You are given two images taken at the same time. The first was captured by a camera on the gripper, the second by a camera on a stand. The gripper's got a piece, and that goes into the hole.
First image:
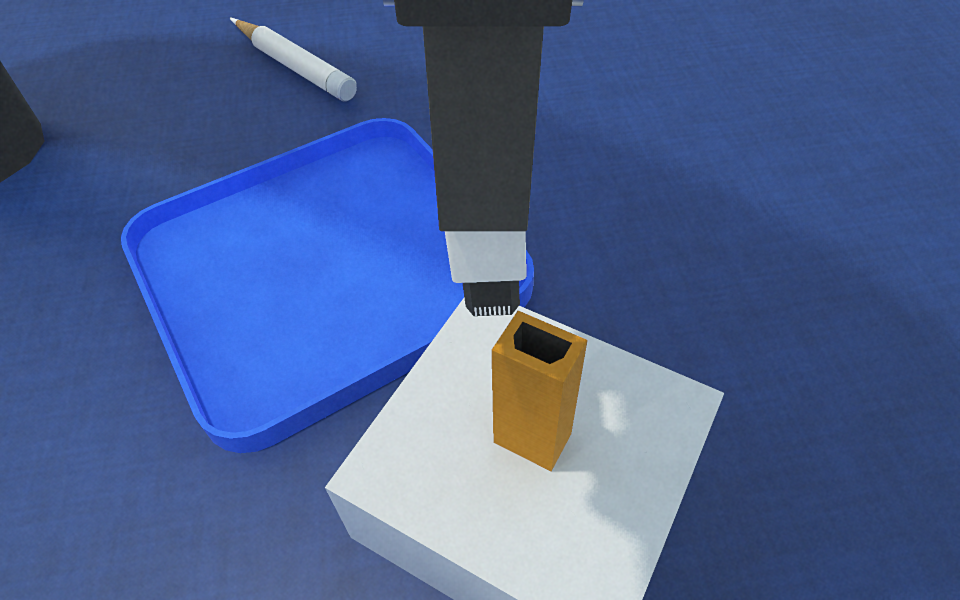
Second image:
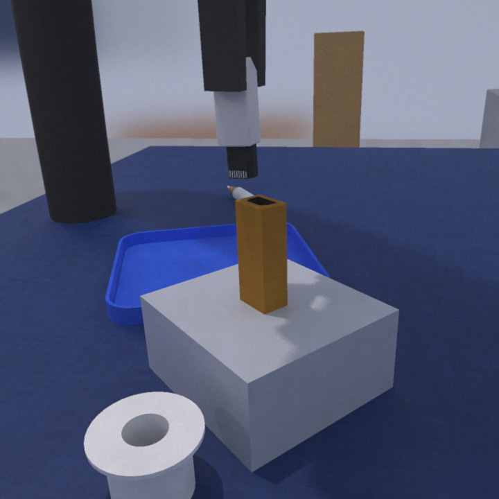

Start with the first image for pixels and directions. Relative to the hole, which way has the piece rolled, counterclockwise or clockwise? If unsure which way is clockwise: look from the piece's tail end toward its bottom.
Counterclockwise

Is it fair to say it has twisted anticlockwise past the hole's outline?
Yes

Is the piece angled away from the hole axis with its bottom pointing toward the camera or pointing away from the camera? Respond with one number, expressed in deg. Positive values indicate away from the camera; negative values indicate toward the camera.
-1

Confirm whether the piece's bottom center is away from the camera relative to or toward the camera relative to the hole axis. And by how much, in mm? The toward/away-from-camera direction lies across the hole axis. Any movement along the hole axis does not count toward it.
Away, 5.8 mm

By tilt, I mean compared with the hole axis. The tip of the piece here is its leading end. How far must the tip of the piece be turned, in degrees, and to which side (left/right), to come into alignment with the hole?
2 degrees, left

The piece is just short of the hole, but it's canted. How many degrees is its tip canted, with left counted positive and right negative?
-2°

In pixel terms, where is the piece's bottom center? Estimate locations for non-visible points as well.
(492, 303)

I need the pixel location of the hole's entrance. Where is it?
(539, 344)

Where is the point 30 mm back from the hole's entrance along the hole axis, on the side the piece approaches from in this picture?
(545, 272)

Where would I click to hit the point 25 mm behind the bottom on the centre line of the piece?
(487, 237)

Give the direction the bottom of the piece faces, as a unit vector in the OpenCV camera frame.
[0.06, 0.63, 0.77]

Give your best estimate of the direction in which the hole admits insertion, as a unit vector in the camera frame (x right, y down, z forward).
[0.02, 0.62, 0.79]

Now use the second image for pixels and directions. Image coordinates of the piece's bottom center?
(241, 177)

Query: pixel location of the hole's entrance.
(260, 201)

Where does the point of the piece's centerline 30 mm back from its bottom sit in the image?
(237, 115)

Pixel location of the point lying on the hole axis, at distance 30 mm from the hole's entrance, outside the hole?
(258, 139)

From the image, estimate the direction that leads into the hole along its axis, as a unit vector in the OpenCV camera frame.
[0.04, 0.93, 0.37]

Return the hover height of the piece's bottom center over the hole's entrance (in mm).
9.7 mm

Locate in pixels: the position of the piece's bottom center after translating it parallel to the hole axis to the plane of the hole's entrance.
(242, 195)

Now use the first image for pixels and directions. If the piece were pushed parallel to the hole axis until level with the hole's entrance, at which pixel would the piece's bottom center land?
(493, 325)

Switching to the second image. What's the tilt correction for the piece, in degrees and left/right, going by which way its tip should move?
2° left

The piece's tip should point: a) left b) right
a
